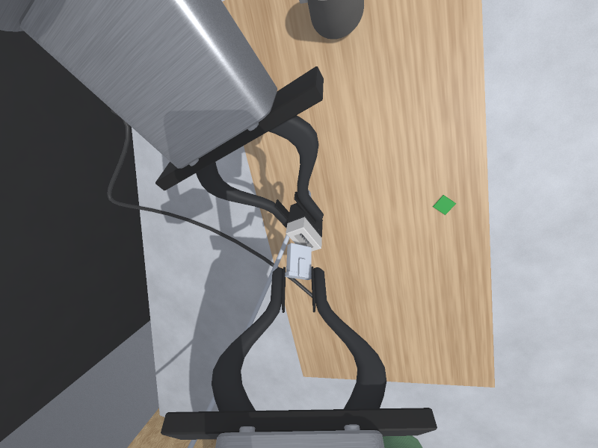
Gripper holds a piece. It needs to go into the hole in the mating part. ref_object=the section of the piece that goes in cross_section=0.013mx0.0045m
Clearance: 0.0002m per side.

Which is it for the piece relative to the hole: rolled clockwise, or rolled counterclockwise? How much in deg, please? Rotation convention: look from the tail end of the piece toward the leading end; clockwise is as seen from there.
counterclockwise, 26 degrees
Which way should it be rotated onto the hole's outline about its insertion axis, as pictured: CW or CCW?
CW
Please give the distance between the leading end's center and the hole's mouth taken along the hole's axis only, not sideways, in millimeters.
3.4 mm
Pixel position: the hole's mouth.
(303, 241)
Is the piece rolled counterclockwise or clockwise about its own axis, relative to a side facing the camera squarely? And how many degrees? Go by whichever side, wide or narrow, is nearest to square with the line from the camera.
clockwise, 31 degrees
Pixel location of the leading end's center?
(299, 245)
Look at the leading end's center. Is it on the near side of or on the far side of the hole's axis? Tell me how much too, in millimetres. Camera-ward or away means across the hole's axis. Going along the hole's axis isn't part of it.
near side, 0.1 mm
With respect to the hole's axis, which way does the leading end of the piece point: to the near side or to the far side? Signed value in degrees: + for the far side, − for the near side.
-20
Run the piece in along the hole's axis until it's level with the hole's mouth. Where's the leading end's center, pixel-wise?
(300, 241)
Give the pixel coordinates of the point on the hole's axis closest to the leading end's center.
(303, 246)
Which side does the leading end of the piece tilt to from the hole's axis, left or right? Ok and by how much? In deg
left, 5 degrees
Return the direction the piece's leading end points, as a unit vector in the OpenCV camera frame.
[0.02, -0.92, 0.40]
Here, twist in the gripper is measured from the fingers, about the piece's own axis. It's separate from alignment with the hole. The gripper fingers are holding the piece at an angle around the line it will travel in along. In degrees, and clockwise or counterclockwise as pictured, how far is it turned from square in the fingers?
31 degrees, clockwise
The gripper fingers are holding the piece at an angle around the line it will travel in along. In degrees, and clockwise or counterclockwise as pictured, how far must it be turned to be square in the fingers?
31 degrees, counterclockwise
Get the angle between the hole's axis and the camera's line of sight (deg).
51 degrees
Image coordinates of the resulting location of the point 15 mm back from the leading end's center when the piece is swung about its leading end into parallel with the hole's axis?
(296, 268)
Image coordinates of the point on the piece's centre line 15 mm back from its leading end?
(298, 273)
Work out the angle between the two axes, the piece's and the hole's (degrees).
21 degrees
